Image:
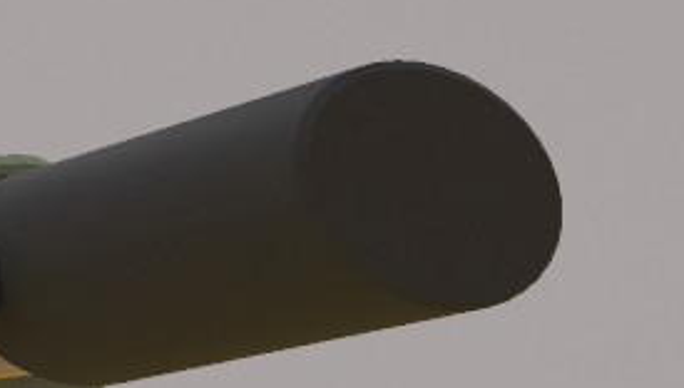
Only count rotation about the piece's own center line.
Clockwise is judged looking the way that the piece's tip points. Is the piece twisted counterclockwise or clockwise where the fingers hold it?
counterclockwise
